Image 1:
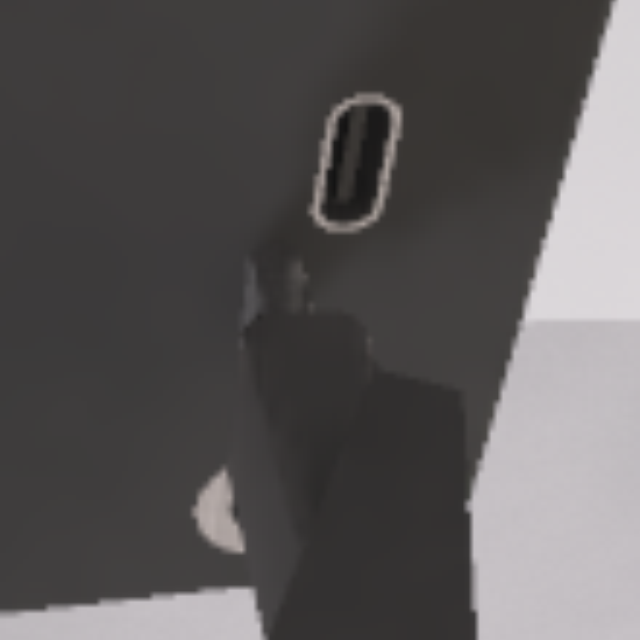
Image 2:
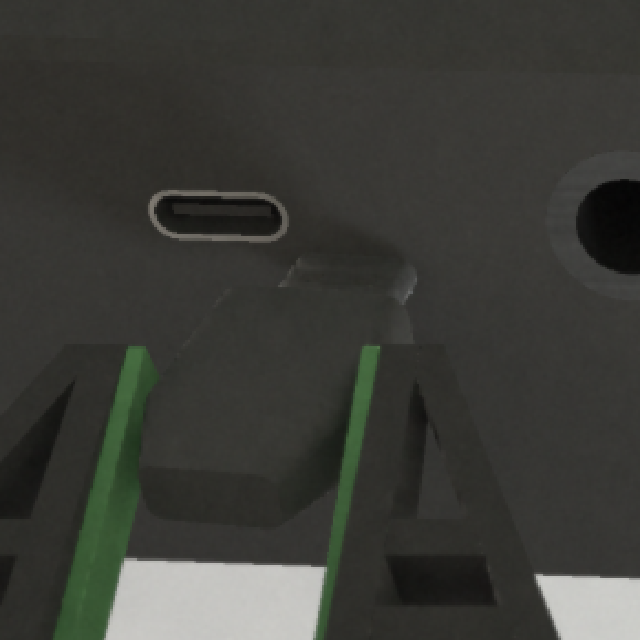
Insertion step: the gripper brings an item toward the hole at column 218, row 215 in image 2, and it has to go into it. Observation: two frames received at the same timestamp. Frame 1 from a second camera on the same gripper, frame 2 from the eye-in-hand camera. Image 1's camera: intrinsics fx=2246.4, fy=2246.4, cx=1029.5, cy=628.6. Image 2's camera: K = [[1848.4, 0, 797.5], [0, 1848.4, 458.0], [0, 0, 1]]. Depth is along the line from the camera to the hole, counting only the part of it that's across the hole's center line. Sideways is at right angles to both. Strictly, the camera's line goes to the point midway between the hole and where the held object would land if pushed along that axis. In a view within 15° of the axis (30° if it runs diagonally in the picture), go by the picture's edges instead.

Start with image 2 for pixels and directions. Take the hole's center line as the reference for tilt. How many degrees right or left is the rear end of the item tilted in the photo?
2° left.
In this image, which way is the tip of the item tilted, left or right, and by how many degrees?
Right, 2 degrees
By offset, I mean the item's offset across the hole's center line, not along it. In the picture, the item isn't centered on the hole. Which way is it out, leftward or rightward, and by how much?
Rightward, 9.3 mm
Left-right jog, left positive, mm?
9.3 mm
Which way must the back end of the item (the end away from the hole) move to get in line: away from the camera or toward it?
Toward it
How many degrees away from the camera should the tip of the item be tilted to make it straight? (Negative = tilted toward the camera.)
6°
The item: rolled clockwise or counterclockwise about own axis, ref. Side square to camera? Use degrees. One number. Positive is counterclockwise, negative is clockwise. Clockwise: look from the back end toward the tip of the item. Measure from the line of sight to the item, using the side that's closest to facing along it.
35
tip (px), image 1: [268, 298]
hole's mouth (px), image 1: [355, 164]
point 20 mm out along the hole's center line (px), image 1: [464, 479]
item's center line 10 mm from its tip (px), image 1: [303, 438]
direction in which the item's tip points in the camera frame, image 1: [-0.35, -0.77, 0.53]
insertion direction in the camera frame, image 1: [-0.38, -0.81, 0.44]
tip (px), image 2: [358, 269]
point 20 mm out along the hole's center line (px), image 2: [105, 367]
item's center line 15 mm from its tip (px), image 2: [276, 396]
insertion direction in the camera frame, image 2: [0.06, -0.55, 0.84]
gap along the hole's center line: 0.5 mm
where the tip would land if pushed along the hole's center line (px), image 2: [360, 265]
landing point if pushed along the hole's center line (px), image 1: [266, 291]
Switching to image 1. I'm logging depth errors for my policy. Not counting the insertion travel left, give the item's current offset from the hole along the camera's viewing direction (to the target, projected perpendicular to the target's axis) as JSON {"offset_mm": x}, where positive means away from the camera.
{"offset_mm": 7.5}
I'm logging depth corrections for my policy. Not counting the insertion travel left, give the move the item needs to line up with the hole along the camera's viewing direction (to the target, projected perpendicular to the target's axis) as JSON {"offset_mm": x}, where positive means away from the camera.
{"offset_mm": -7.5}
